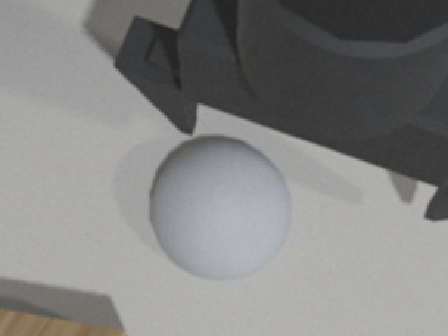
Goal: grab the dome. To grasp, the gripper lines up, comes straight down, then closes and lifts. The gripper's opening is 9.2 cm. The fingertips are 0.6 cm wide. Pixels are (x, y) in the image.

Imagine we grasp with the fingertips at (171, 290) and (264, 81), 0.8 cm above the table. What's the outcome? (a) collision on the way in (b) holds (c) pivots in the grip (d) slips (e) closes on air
b
